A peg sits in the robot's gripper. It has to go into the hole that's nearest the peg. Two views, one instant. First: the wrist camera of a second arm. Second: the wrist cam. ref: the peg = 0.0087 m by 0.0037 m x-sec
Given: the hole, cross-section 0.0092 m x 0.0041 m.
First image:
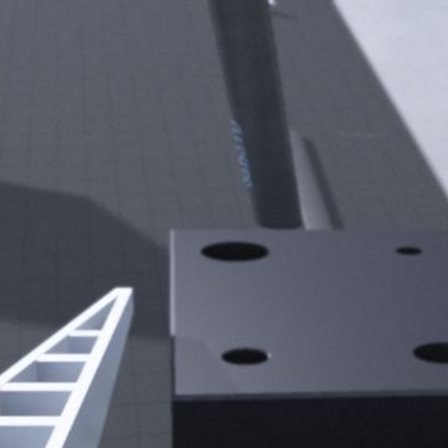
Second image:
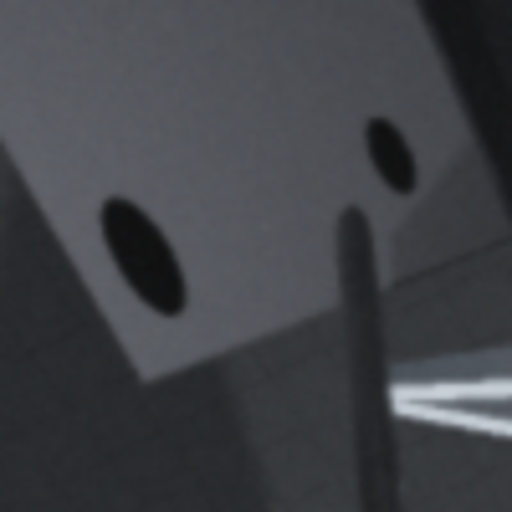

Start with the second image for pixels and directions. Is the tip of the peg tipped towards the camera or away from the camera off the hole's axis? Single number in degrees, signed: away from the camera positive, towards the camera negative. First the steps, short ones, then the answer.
Tip at x=353, y=243
30 mm back along its center line: x=376, y=447
If it were straight, that would be at x=326, y=387
The difference has a component of 54.1 px away from the camera
At about 10.92 px/mm, that's 54.1 / 10.92 = 5.0 mm
Its tail end leans asin(5.0 / 30) = 10° that way, so its tip points towards the camera
So: -10

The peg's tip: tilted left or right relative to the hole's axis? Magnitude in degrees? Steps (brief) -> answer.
Tip at x=353, y=243
30 mm back along its center line: x=376, y=447
If it were straight, that would be at x=326, y=387
The difference has a component of 60.5 px right
At about 12.37 px/mm, that's 60.5 / 12.37 = 4.9 mm
Its tail end leans asin(4.9 / 30) = 9° that way, so its tip points left
So: 9° left

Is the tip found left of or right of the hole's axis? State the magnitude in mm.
2.2 mm left

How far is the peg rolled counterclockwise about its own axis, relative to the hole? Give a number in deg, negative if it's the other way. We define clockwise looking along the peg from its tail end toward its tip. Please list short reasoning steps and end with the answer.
Across its tip, its midline runs from x=334, y=244 to x=373, y=242
Matched to the hole, that would run from x=336, y=250 to x=371, y=235
So it's rolled about 22° clockwise
So: -22

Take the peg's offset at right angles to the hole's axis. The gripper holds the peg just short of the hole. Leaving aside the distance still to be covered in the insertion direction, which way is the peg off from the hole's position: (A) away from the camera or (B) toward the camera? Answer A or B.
B
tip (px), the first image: x=278, y=223
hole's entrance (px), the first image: x=245, y=356
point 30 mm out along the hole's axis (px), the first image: x=256, y=236
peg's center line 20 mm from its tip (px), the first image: x=259, y=122
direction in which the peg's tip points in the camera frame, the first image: [0.17, 0.66, 0.73]
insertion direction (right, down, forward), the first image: [-0.06, 0.71, 0.70]
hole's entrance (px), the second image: x=391, y=156
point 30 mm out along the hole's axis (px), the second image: x=374, y=263
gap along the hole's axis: 32.6 mm
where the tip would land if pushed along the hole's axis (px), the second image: x=375, y=128
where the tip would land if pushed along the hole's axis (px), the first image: x=263, y=355
